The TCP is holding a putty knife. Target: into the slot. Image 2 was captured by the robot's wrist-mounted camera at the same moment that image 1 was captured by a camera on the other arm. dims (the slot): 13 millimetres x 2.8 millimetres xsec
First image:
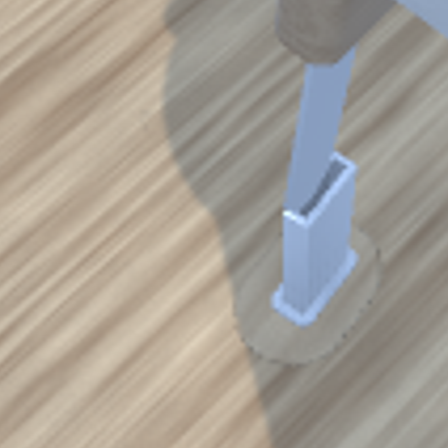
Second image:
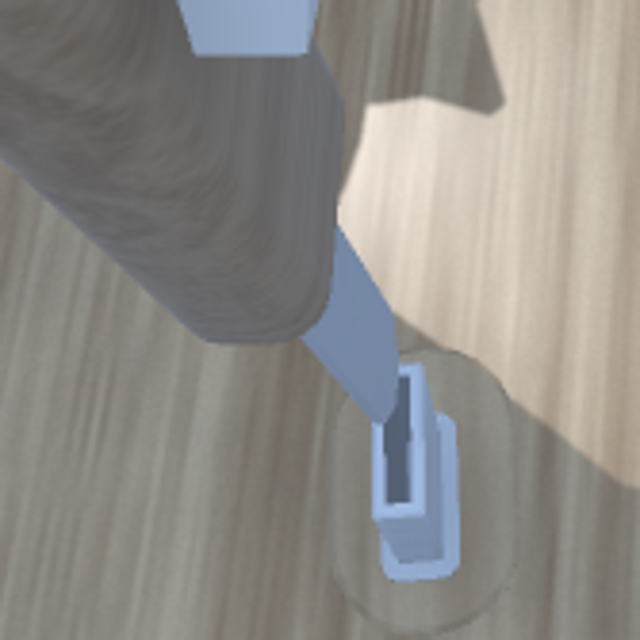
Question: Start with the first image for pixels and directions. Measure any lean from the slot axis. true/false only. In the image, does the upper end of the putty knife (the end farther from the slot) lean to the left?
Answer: false
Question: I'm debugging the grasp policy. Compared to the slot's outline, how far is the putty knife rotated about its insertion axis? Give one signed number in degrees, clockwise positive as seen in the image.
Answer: 4.8°
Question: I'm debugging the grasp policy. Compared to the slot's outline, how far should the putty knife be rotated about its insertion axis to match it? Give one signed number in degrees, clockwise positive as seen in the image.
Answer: -4.8°
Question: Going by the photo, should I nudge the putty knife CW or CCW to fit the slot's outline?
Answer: Nudge it 4.8° CCW.
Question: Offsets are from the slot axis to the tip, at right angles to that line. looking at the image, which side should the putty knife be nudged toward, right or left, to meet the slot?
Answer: right
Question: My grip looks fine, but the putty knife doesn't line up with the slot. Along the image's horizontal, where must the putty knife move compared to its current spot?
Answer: To the right of it.
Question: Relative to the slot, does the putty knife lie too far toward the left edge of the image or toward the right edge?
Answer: It lies too far toward the left edge.
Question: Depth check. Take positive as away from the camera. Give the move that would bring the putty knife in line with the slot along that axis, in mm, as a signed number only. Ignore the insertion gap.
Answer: +4.6
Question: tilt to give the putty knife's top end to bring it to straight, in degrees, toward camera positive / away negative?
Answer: -2.2°
